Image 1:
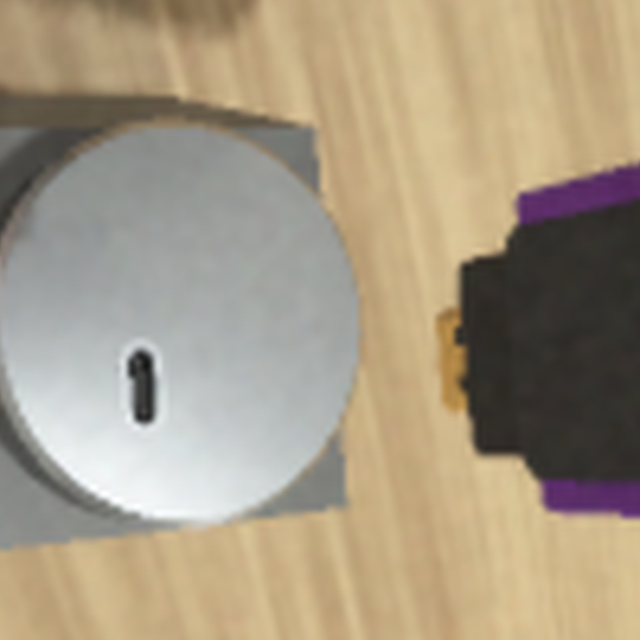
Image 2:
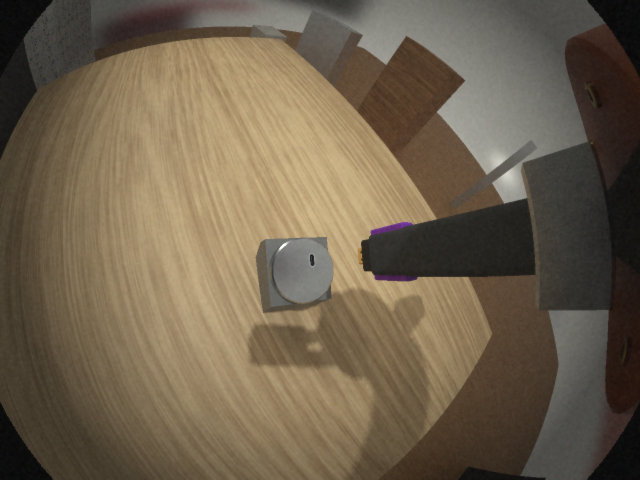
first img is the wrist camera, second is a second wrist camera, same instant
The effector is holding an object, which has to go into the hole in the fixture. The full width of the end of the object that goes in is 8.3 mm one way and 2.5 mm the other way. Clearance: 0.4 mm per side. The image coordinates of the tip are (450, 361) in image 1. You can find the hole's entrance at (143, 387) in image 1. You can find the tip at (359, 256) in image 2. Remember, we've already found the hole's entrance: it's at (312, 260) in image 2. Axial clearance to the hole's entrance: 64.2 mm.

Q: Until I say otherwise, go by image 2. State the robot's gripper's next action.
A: It's lined up and straight, so guide it straight in.
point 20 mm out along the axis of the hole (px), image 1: (213, 381)
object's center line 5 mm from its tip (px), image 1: (486, 357)
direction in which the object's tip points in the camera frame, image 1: [-0.40, 0.11, 0.91]
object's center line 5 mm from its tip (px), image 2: (365, 255)
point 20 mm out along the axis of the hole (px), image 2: (323, 259)
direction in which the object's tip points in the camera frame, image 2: [-0.41, 0.11, 0.90]
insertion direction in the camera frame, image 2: [-0.41, 0.11, 0.91]
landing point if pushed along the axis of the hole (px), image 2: (312, 260)
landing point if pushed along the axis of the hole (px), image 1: (143, 386)
